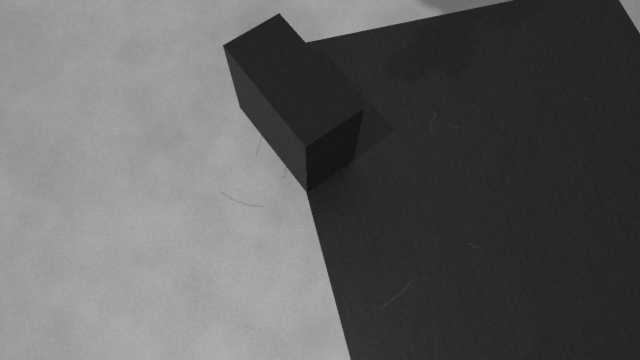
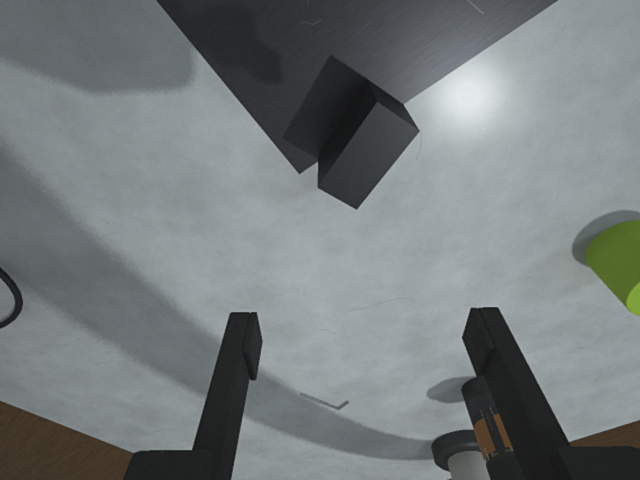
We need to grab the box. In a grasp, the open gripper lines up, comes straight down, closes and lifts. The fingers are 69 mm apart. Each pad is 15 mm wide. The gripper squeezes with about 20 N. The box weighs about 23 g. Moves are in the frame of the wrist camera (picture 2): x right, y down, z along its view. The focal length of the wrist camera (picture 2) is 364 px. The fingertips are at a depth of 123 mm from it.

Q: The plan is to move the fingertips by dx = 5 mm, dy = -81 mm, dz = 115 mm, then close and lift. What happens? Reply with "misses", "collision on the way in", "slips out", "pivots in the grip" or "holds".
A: holds

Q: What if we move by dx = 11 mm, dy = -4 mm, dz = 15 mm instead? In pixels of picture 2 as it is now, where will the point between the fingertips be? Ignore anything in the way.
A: (385, 305)

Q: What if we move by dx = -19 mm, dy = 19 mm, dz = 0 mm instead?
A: (305, 381)

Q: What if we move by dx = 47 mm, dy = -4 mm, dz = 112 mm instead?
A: (415, 277)

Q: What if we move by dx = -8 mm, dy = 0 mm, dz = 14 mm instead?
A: (337, 315)

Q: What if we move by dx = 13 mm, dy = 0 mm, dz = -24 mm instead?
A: (418, 344)

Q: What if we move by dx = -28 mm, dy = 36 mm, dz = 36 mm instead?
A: (288, 386)

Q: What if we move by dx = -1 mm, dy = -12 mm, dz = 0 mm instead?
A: (360, 289)

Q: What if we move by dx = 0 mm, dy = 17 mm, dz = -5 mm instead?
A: (363, 379)
